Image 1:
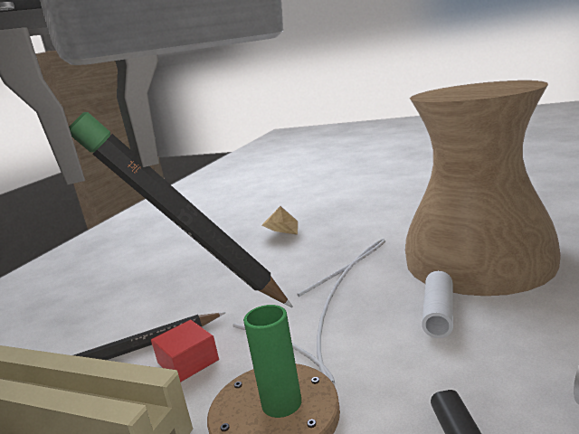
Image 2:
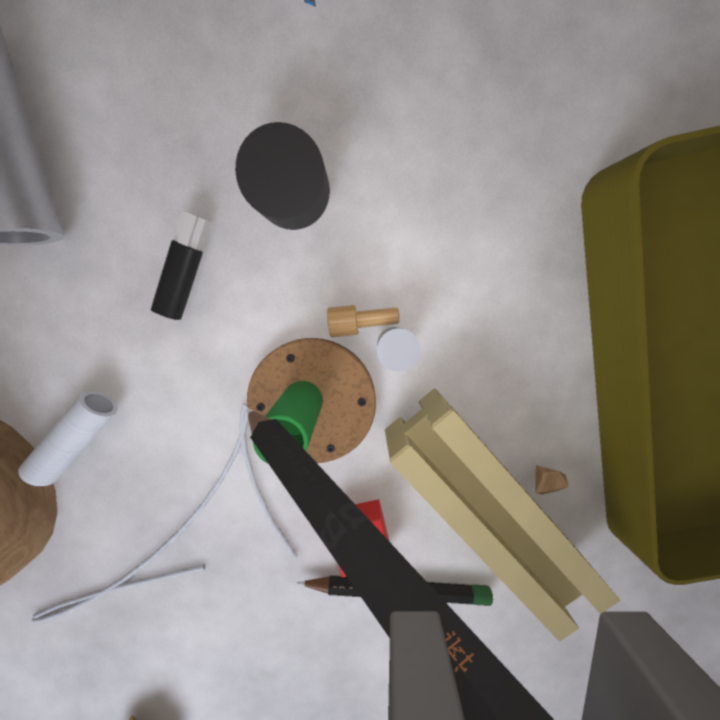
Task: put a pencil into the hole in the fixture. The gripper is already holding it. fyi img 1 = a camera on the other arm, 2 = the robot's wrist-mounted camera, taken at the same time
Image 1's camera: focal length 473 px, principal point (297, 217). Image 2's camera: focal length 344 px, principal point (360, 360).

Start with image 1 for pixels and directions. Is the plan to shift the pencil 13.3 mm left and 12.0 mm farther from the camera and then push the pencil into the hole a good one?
No. Tilt the pencil's rear end 34° right and 6° farther from the camera, pivoting on its leading end. Then make that move, and push it straight in.
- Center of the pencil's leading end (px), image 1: (292, 306)
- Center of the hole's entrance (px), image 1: (265, 315)
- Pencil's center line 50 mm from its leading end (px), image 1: (212, 238)
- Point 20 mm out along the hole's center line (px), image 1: (257, 278)
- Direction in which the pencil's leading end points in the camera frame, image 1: [0.65, 0.64, 0.40]
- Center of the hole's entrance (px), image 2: (280, 442)
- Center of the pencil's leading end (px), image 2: (248, 409)
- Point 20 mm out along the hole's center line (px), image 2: (266, 468)
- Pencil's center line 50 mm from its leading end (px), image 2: (312, 490)
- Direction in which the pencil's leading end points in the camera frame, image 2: [-0.56, -0.26, 0.79]
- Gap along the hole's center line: 8.7 mm
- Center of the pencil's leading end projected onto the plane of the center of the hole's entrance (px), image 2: (255, 402)
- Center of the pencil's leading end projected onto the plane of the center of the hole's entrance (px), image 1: (294, 323)
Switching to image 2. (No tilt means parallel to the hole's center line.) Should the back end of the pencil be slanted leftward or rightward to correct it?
It should be slanted leftward.
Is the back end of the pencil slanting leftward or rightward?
It slants rightward.
